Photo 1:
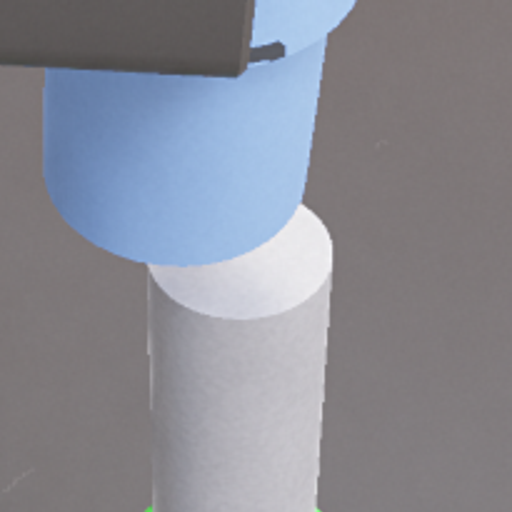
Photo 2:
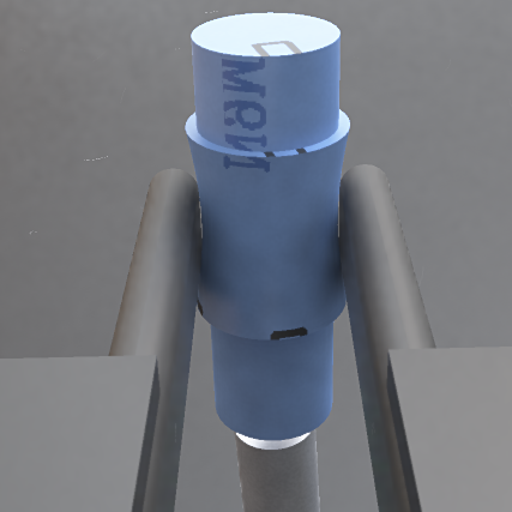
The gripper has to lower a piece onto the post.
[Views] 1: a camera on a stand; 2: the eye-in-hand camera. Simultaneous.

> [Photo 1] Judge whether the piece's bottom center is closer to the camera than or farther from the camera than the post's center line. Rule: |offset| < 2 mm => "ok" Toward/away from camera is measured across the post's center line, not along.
ok
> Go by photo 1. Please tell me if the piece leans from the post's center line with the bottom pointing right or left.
left
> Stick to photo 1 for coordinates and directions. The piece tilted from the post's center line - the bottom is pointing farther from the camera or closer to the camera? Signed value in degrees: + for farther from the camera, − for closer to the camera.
2.7
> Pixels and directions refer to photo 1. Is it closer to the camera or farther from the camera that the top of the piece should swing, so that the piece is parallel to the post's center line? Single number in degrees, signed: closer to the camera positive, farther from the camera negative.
-2.7
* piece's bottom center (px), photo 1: (174, 171)
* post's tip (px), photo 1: (239, 251)
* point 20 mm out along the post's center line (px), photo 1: (243, 82)
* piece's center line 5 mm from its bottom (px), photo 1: (177, 129)
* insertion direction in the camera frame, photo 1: [0.02, 0.60, 0.80]
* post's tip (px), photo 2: (274, 419)
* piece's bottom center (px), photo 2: (273, 402)
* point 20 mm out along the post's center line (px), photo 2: (267, 344)
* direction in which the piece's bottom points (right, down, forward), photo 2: [0.01, 0.89, 0.46]
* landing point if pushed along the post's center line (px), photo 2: (276, 440)
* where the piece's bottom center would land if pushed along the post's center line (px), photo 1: (175, 254)
